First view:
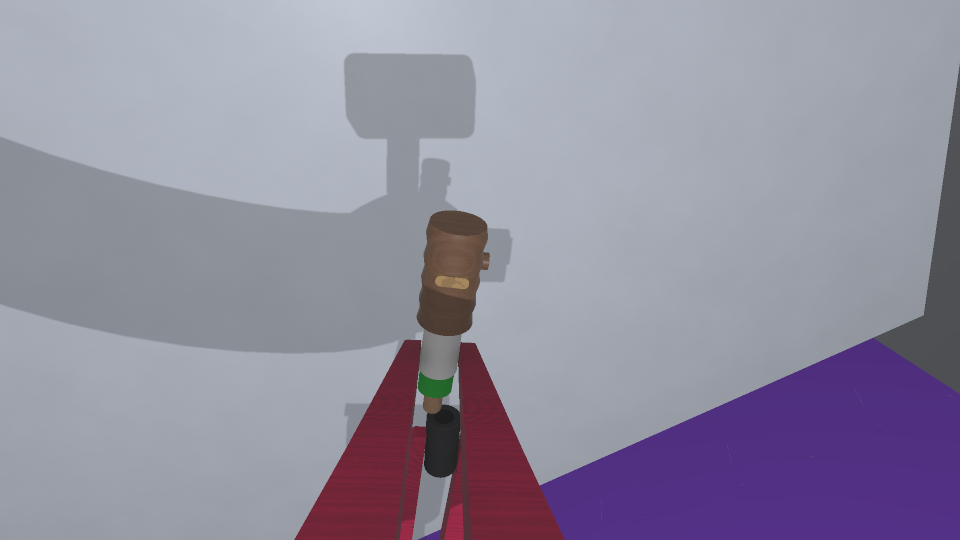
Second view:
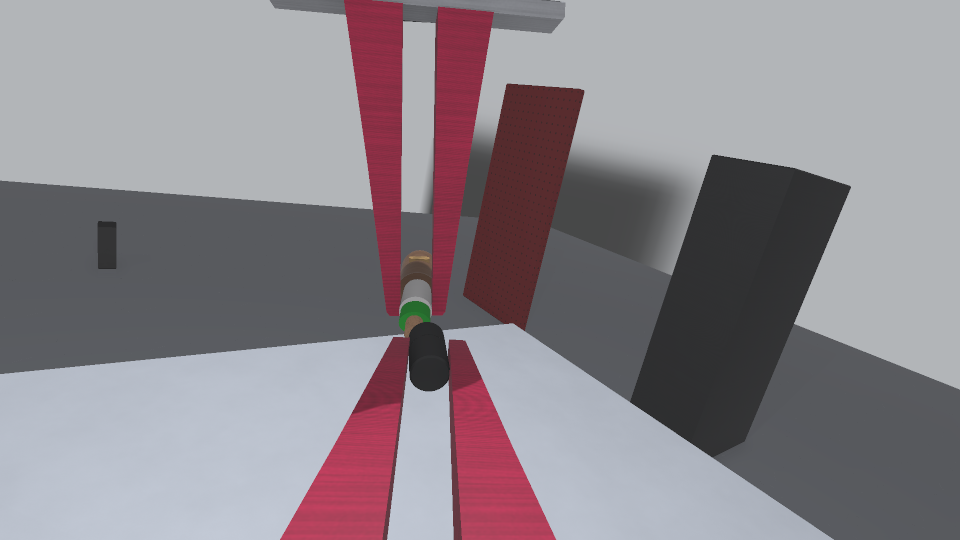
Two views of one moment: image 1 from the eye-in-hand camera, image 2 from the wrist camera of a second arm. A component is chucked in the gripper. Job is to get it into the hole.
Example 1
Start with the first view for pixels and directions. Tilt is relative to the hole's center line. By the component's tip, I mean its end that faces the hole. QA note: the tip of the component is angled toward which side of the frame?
Left
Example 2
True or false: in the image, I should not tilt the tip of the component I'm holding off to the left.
True
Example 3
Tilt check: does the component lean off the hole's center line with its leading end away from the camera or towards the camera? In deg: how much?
3 deg away
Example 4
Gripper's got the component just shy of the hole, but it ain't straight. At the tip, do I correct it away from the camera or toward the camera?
Toward
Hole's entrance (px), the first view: x=443, y=416
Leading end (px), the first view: x=431, y=407
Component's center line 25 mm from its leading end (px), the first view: x=440, y=349
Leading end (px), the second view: x=413, y=334
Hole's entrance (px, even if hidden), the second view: x=426, y=337
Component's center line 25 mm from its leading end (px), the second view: x=416, y=304
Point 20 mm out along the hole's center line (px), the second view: x=424, y=314
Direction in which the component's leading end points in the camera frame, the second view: [0.09, 0.35, -0.93]
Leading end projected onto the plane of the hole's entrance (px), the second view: x=413, y=339
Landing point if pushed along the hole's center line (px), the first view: x=431, y=414
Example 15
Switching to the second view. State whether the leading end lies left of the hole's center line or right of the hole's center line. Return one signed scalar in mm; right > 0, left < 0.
-4.3
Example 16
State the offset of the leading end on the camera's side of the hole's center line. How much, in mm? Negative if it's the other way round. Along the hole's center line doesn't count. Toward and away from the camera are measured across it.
-0.2
